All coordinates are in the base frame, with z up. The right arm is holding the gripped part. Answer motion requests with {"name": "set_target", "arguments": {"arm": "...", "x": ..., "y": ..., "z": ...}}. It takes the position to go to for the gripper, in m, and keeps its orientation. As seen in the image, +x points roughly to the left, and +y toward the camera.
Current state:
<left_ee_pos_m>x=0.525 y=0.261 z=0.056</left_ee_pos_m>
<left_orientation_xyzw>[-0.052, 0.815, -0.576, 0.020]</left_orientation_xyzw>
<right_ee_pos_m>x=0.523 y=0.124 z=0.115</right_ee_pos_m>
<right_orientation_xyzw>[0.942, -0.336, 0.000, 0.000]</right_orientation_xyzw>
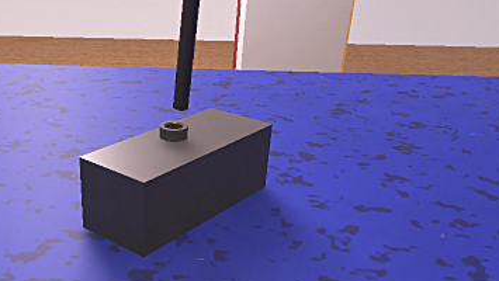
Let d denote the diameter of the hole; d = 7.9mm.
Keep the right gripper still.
{"name": "set_target", "arguments": {"arm": "right", "x": 0.523, "y": 0.124, "z": 0.115}}
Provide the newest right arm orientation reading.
[0.942, -0.336, 0.000, 0.000]
